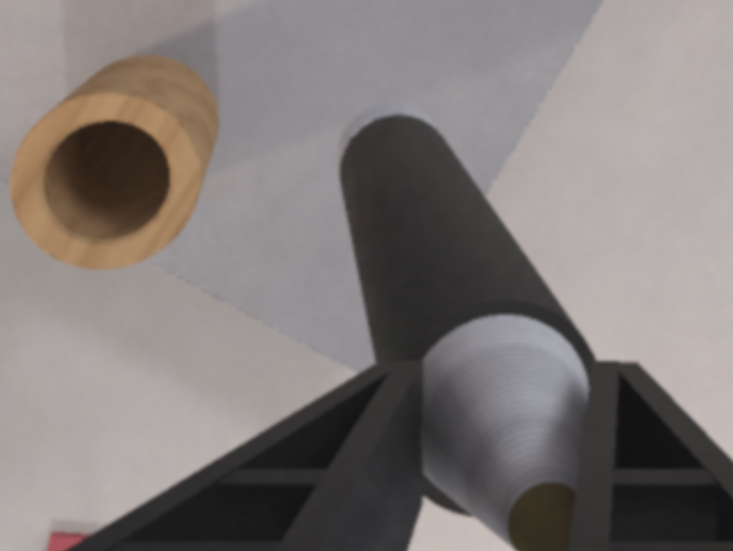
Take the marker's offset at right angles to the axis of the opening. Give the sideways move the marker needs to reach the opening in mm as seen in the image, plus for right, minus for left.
-40.9 mm
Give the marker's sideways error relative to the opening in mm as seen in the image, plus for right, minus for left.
+40.9 mm
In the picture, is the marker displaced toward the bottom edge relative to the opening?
No
